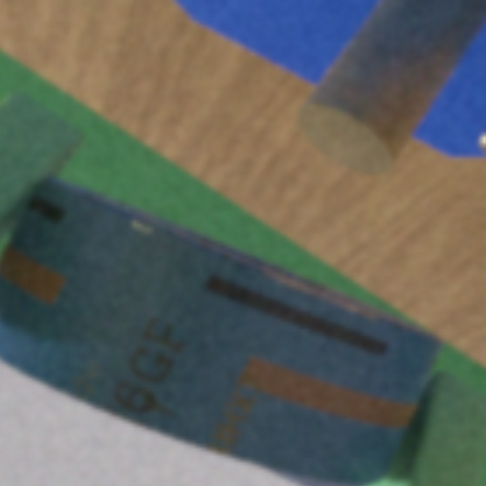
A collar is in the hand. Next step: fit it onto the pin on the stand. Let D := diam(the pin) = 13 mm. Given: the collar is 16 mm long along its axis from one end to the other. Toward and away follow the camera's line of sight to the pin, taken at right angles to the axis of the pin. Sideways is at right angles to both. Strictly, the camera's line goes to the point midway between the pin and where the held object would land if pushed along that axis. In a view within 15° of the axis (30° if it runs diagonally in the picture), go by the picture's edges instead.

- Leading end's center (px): (254, 260)
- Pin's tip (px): (344, 140)
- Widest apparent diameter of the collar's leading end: 433 px
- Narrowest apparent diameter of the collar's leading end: 12 px
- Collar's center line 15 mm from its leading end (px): (192, 387)
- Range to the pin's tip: 13.7 cm
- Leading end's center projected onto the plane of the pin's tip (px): (342, 135)
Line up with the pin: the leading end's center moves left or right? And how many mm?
Right, 0.5 mm
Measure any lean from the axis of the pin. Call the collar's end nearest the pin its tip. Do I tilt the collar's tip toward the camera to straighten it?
No.
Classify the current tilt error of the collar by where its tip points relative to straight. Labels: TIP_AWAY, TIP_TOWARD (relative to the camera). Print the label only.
TIP_TOWARD
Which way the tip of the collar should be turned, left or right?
It should be turned to the right.
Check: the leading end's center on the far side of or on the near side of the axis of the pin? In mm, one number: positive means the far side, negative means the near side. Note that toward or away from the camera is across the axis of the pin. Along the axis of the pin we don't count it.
-1.1
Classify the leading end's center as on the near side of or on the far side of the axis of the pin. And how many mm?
Near side, 1.1 mm
